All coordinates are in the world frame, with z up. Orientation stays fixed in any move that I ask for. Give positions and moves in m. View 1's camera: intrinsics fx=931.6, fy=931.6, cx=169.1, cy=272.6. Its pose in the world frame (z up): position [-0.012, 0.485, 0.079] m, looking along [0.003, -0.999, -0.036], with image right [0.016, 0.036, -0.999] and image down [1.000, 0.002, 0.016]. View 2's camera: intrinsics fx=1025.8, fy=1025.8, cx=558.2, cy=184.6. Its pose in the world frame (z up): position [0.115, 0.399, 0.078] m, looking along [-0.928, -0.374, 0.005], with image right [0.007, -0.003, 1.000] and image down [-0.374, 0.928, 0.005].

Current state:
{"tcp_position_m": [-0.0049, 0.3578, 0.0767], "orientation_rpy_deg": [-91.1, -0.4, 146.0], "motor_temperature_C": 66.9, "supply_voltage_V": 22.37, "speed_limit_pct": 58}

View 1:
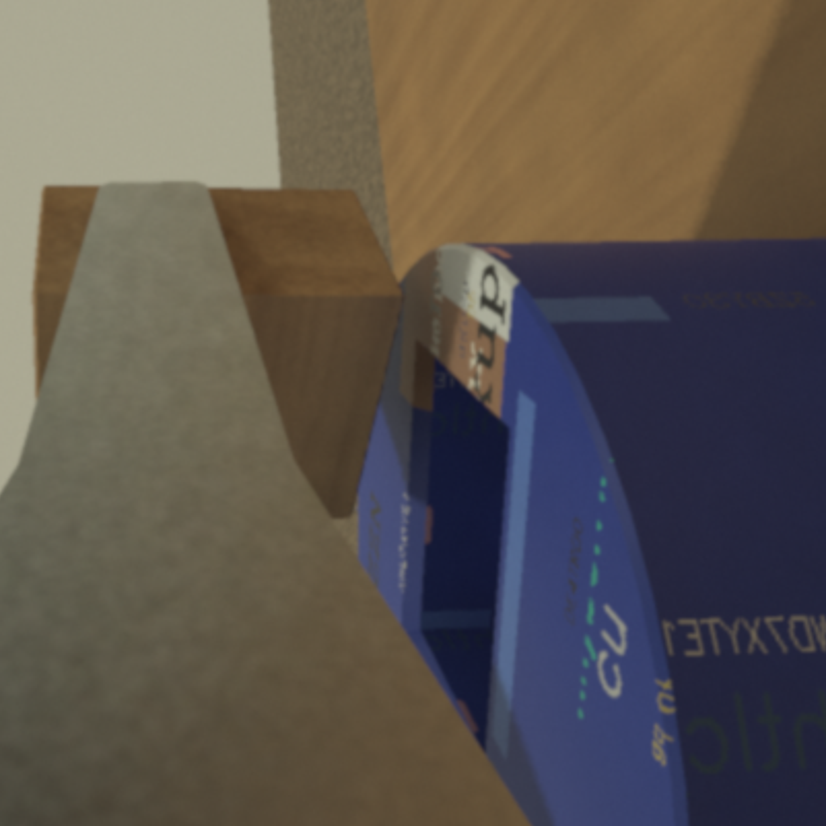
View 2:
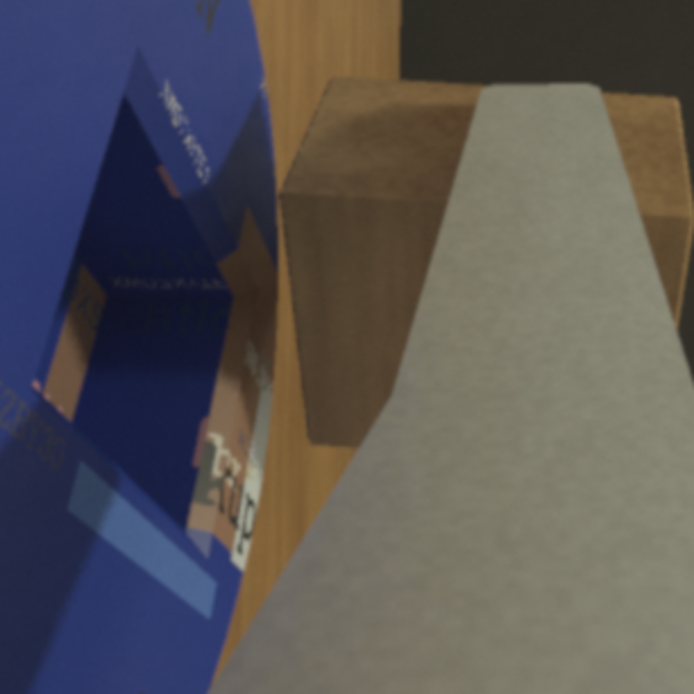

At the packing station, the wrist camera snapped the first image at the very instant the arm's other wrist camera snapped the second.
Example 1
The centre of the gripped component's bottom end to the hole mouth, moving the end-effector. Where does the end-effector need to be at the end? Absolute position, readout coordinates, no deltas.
[0.0171, 0.3712, 0.0693]

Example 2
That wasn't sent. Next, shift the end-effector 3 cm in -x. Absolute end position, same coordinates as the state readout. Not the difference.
[-0.0349, 0.3578, 0.0767]
